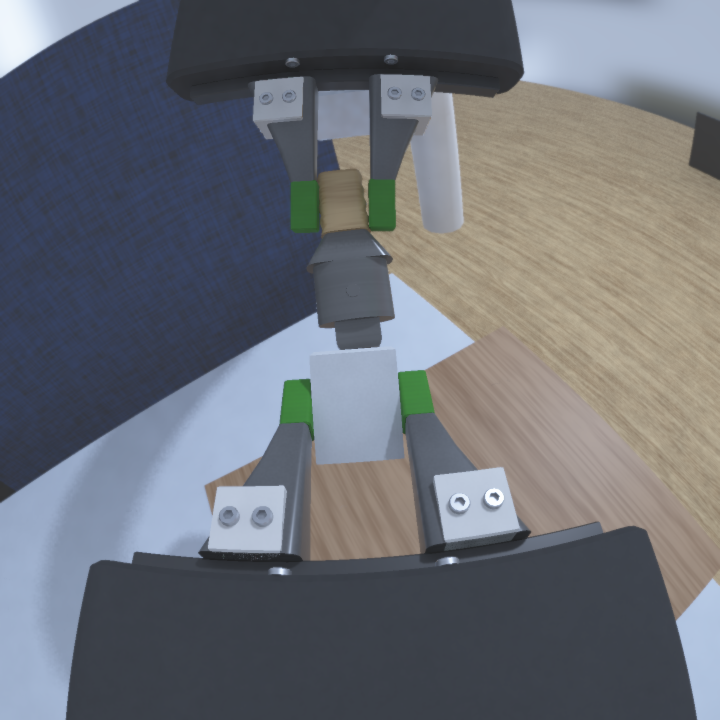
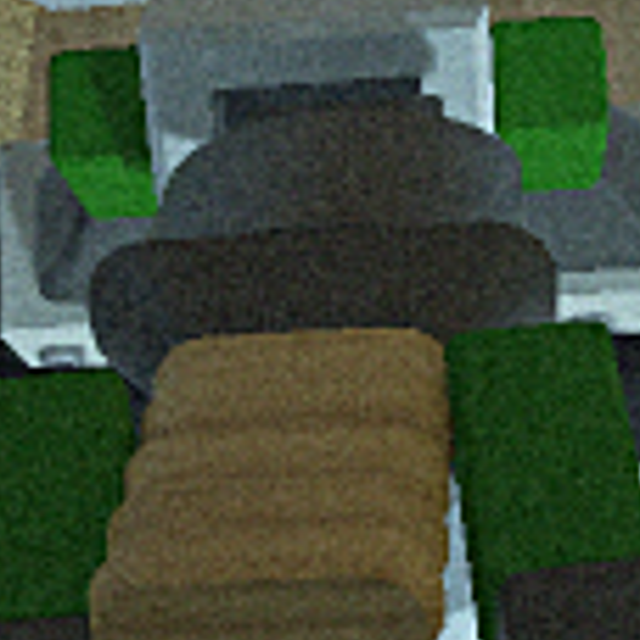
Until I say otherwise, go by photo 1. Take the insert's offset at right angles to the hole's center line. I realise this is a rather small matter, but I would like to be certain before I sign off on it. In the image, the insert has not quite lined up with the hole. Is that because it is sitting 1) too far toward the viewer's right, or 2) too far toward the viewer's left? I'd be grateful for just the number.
1
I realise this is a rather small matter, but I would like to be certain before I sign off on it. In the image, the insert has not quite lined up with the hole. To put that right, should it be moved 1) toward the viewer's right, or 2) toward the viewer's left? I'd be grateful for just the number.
2
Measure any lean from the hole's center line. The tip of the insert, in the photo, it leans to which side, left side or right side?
right
